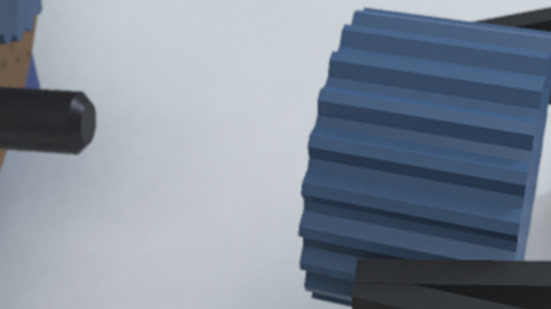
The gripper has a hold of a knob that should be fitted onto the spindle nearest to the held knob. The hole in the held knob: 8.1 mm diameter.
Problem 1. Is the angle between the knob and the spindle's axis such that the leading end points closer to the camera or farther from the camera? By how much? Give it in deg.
farther, 7°
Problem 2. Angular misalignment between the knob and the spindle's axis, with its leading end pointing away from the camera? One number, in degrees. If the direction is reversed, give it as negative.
7
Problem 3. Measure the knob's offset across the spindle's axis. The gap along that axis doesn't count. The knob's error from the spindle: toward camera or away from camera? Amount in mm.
Away from camera, 1.0 mm.
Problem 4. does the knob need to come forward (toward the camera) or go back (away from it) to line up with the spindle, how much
forward, 1.0 mm
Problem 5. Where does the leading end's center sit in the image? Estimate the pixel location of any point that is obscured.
[343, 152]
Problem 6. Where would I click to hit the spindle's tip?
[88, 123]
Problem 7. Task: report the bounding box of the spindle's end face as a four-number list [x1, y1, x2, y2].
[81, 101, 96, 145]
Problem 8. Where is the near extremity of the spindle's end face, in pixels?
[81, 122]
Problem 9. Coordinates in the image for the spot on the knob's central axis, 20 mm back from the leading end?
[515, 182]
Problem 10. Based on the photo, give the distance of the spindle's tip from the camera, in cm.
12.5 cm
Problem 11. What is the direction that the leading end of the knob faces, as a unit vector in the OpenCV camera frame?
[-0.95, -0.15, 0.29]
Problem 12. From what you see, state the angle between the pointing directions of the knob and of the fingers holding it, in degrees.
9°
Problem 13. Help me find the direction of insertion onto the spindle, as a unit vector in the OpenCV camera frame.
[-0.99, -0.05, 0.16]
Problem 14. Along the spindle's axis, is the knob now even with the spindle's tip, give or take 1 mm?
no
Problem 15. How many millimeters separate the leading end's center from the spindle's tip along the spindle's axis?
31.3 mm
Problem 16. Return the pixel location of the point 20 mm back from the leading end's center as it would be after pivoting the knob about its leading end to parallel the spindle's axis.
[517, 163]
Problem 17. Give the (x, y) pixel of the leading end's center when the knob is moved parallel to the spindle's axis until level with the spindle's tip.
[90, 135]
